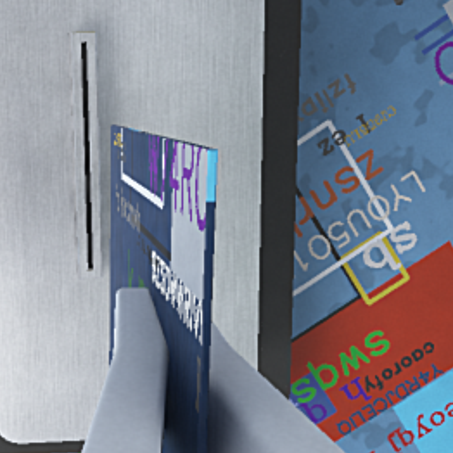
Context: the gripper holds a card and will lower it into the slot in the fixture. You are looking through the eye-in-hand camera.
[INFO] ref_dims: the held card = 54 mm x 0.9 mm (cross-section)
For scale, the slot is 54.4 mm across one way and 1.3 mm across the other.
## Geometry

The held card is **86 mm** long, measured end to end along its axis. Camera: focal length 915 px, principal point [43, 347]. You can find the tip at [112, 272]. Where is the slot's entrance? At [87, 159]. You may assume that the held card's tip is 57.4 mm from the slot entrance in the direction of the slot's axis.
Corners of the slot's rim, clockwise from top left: [81, 46], [86, 46], [93, 265], [87, 265]
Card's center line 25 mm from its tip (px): [128, 300]
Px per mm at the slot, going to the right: 4.1
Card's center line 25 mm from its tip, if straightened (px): [128, 300]
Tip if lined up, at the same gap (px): [111, 178]
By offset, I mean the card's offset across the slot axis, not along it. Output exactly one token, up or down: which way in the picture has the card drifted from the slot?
down
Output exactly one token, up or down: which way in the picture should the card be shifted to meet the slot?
up
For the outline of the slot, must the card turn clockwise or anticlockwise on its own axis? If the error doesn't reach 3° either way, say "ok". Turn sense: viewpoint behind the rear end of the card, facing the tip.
ok
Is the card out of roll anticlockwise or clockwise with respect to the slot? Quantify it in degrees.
Clockwise, 1.8°
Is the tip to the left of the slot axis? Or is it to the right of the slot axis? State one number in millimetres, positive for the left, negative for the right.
0
